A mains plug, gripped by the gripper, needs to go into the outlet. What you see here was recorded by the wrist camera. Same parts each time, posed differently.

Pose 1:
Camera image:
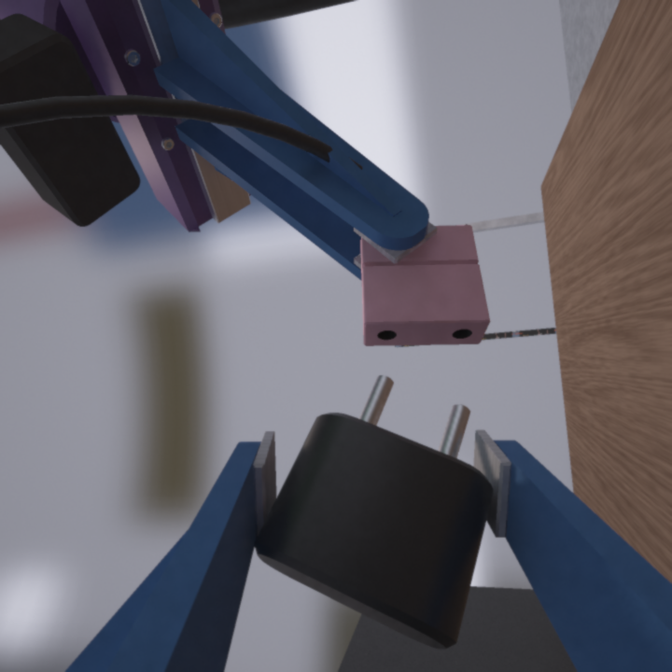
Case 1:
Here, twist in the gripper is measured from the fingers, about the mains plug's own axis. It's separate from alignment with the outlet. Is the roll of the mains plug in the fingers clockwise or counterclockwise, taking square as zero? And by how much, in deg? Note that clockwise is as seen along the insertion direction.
1° clockwise
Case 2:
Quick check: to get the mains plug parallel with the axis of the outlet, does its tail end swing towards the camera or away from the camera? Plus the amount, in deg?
9° away
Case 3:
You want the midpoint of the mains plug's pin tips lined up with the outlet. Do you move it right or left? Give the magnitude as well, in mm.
1.7 mm right

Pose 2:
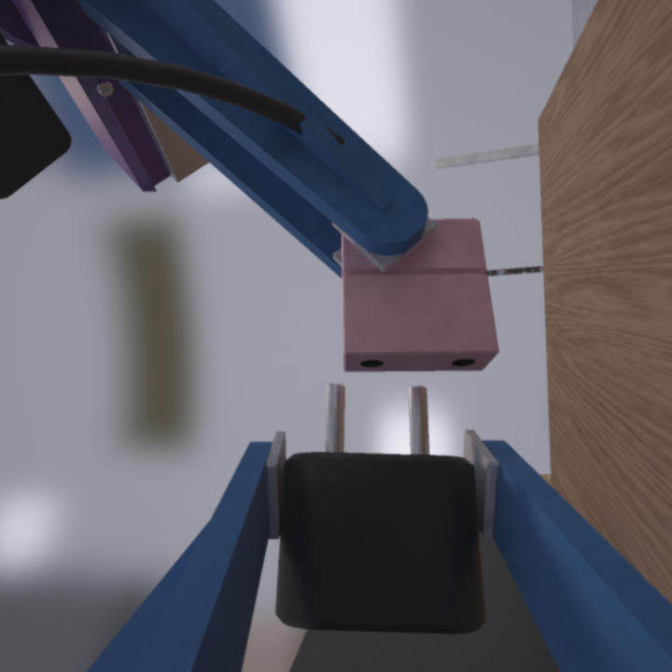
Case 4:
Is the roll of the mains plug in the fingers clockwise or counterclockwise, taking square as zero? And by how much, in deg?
0°
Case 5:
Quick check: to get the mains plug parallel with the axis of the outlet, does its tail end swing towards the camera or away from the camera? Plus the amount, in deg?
0°
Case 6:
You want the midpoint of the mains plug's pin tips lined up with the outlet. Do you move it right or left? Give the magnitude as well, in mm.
9.2 mm right

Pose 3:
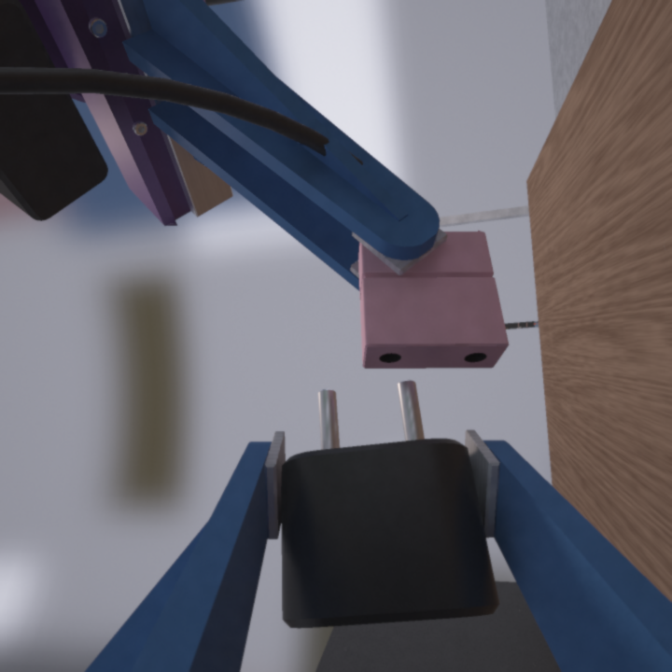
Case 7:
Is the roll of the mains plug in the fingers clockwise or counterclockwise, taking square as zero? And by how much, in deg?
8° counterclockwise
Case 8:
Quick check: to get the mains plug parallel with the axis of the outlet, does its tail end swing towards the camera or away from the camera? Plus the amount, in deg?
1° towards
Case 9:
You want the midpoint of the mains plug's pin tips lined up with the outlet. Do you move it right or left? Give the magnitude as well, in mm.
15.7 mm right

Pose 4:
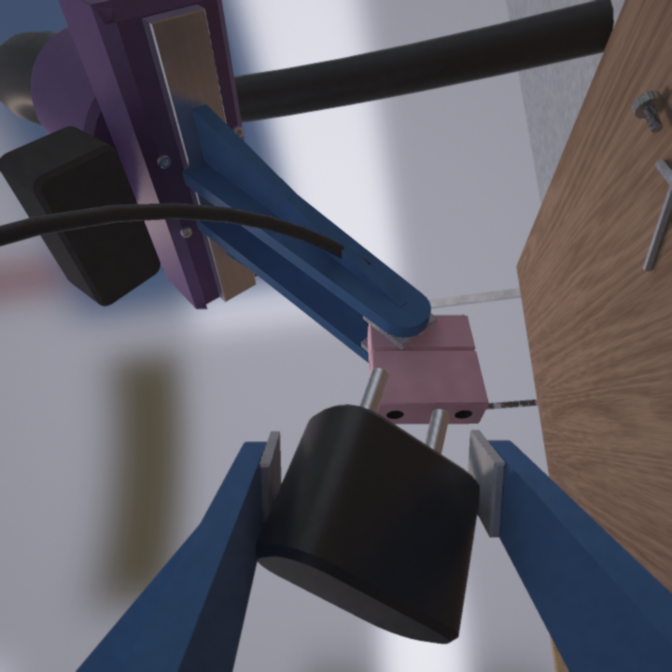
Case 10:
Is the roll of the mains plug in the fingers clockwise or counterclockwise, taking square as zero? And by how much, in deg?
31° clockwise
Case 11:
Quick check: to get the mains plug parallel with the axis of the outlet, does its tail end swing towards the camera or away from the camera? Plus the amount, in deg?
5° away
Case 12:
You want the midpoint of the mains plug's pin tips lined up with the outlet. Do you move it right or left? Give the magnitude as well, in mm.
3.7 mm right

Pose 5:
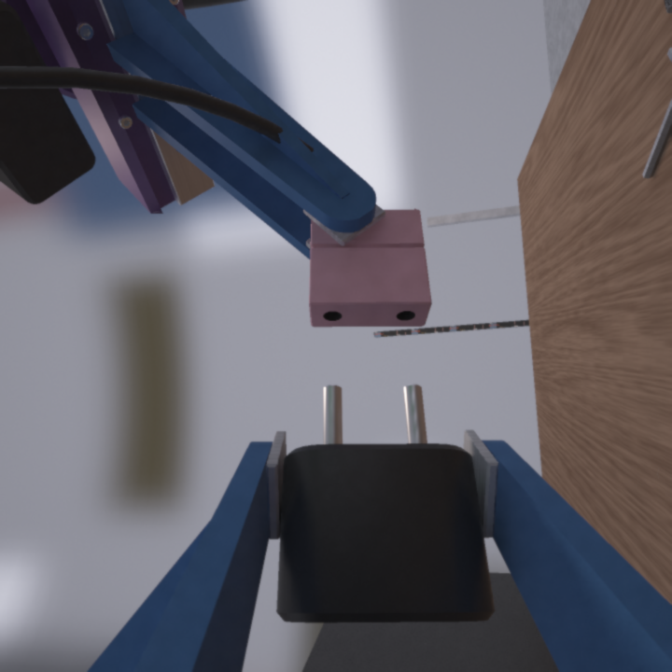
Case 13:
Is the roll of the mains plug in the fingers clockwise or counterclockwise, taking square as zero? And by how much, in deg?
0°
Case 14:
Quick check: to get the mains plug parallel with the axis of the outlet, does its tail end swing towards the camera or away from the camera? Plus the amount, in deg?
0°
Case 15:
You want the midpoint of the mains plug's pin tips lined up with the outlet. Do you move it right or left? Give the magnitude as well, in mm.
0.0 mm

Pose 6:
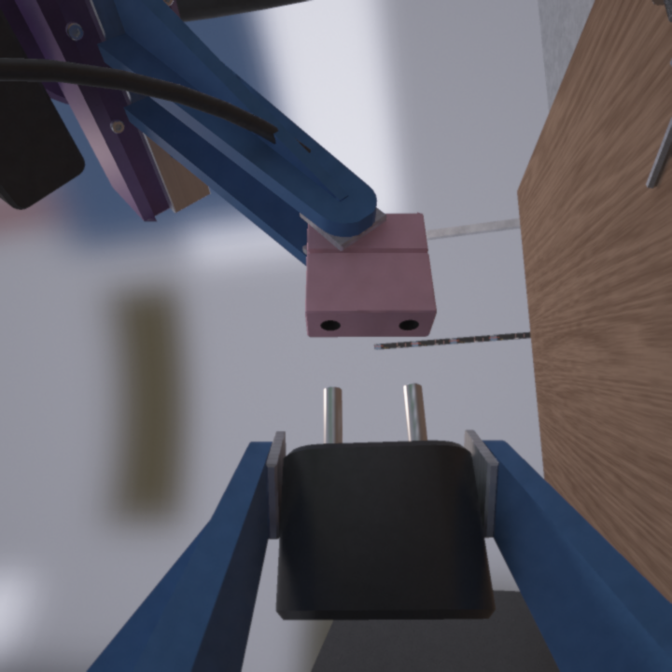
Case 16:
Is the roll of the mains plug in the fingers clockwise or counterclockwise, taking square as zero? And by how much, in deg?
5° counterclockwise
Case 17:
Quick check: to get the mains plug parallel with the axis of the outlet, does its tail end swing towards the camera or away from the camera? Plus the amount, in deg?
0°

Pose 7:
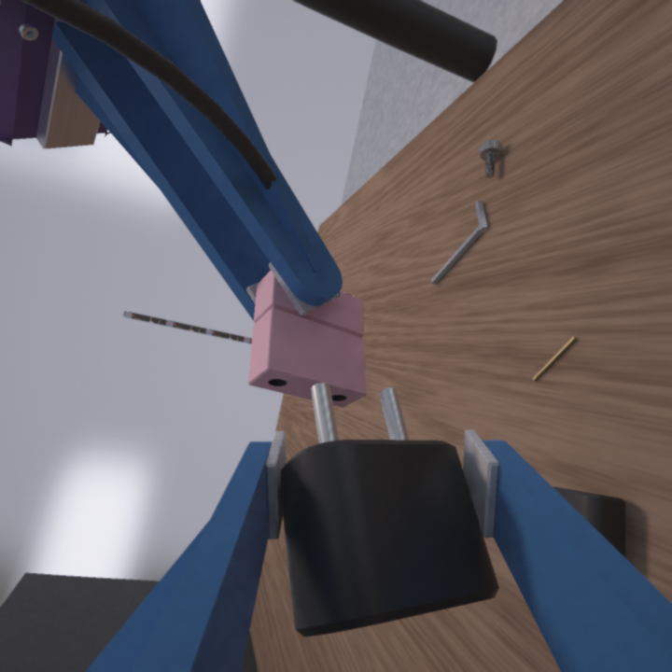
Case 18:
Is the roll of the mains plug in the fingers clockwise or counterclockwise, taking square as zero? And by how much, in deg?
28° clockwise
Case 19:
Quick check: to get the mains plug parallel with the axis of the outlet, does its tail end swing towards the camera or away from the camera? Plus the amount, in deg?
2° away
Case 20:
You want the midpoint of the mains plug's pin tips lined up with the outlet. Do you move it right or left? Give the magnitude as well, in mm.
11.7 mm left
